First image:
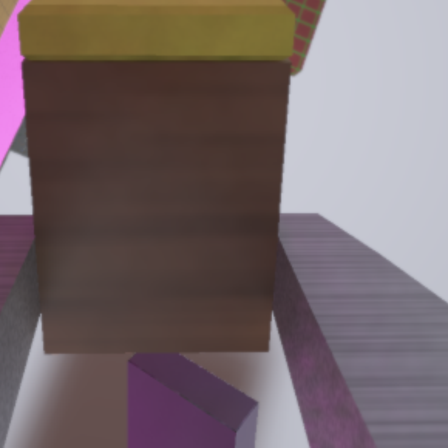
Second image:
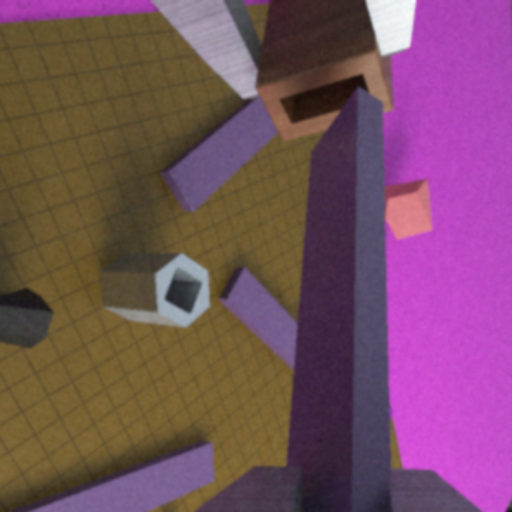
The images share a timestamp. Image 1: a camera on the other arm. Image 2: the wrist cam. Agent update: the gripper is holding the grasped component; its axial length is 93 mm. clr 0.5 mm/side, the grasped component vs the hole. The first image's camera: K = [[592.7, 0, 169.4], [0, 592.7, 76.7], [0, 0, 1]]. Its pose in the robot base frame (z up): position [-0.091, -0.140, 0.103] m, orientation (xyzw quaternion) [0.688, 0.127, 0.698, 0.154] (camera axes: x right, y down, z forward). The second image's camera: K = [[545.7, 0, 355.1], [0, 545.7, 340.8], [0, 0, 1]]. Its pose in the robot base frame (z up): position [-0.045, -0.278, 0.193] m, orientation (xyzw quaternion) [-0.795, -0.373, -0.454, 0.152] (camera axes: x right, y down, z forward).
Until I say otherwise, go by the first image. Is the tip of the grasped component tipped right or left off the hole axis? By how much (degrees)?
right, 1°

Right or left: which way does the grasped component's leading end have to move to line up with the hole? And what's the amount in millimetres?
left, 4.8 mm

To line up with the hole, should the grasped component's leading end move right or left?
left

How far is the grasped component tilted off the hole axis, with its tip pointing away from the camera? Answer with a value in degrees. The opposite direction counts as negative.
-1

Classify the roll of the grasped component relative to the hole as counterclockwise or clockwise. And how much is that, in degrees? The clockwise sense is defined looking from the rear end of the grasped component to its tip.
counterclockwise, 39°
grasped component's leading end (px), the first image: (190, 379)
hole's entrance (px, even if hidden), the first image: (156, 312)
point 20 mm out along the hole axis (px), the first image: (156, 423)
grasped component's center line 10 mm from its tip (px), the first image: (188, 431)
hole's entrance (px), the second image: (325, 99)
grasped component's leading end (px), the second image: (345, 127)
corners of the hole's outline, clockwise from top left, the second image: (278, 98), (363, 73), (372, 100), (291, 124)
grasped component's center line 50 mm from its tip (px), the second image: (338, 327)
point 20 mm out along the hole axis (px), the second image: (322, 159)
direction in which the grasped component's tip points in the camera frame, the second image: [0.01, -0.86, 0.52]
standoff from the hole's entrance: 11.7 mm
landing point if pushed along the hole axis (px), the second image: (346, 93)
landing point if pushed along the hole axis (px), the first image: (192, 312)

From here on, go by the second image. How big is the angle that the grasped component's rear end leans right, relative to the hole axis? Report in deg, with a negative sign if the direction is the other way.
0

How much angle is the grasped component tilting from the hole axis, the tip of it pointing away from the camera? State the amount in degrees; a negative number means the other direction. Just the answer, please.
-1
